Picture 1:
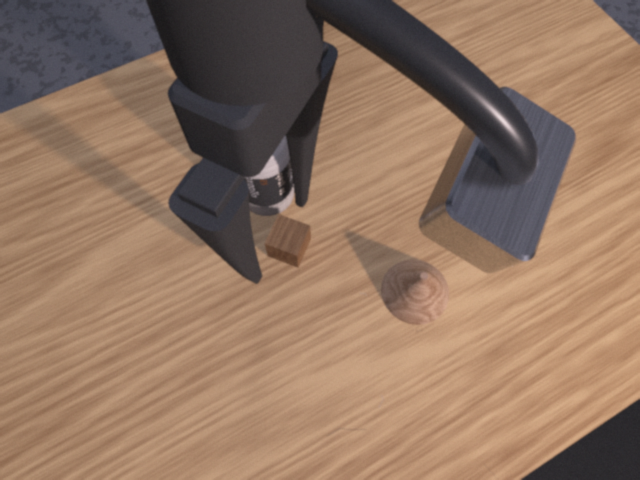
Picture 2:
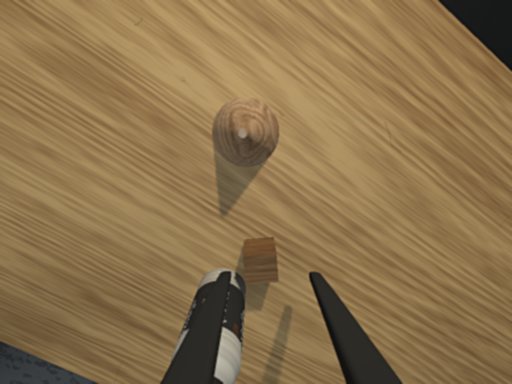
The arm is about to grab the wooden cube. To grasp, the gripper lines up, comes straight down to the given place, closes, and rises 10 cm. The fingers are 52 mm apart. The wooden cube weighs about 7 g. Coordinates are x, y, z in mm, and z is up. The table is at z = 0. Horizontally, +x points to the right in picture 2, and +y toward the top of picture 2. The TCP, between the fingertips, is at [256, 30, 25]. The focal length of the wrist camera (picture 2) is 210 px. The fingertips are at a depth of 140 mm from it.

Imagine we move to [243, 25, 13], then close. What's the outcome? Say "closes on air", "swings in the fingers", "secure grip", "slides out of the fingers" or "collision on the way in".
secure grip

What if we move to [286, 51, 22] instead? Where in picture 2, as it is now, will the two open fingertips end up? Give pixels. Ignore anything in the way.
[276, 242] and [354, 243]

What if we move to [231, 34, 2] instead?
[201, 249] and [269, 250]

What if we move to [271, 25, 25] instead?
[253, 280] and [330, 281]
